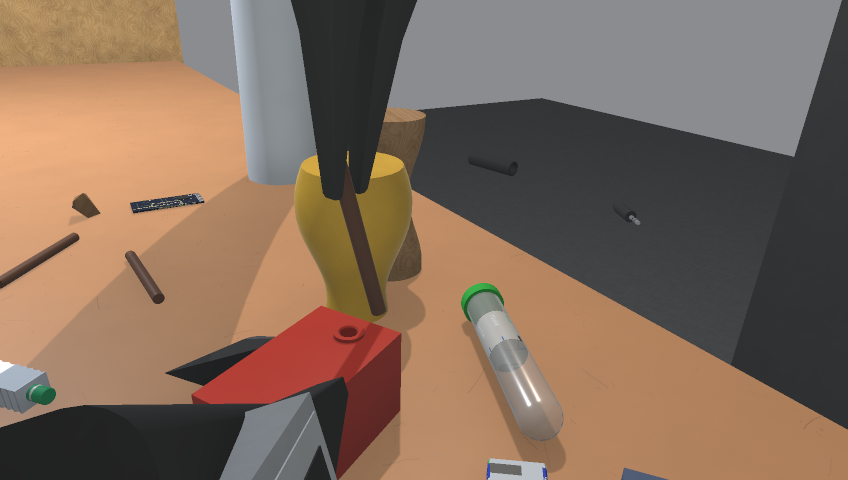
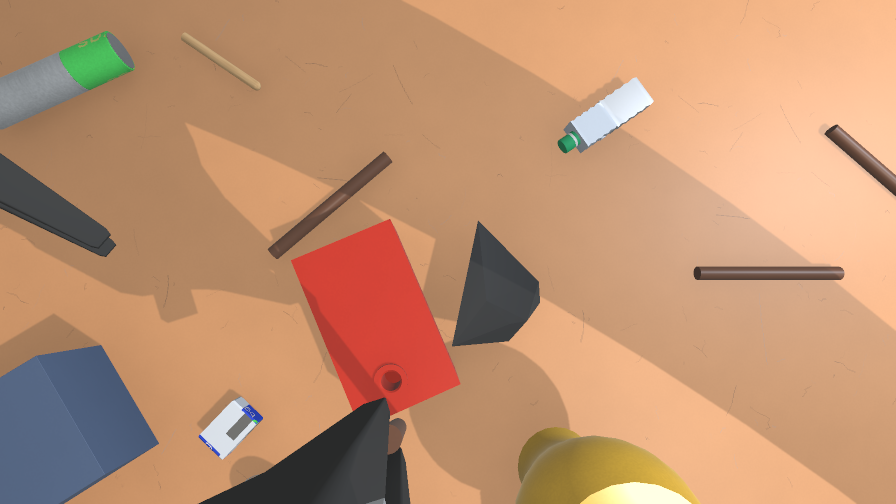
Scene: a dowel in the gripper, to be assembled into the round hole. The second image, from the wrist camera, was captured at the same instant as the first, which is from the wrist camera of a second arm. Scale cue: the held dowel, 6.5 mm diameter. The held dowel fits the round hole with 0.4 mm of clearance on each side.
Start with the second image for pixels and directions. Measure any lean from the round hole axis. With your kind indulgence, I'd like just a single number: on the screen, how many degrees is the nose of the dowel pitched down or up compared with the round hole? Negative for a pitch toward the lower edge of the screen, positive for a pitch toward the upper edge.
-13.3°
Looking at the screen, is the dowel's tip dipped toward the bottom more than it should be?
Yes
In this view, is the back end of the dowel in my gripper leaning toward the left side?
No
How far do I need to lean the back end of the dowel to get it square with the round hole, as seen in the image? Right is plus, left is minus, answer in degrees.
-1.5°
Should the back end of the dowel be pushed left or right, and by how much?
Left, 1.5°
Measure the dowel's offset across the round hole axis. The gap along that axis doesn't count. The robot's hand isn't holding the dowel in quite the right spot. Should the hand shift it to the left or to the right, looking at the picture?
It should shift it to the left.
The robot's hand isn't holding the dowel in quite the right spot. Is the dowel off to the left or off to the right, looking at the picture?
It's off to the right.
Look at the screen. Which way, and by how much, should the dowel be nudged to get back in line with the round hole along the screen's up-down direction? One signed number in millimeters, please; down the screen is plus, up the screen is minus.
-16.4 mm
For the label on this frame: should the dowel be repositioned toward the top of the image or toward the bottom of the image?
Top
